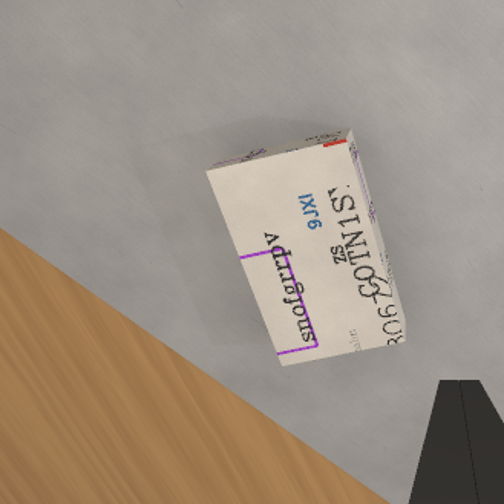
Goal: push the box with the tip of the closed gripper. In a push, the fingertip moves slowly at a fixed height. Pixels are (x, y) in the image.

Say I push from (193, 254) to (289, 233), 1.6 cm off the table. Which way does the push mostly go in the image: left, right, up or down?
right

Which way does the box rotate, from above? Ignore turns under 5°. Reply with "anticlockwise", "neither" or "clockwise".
clockwise
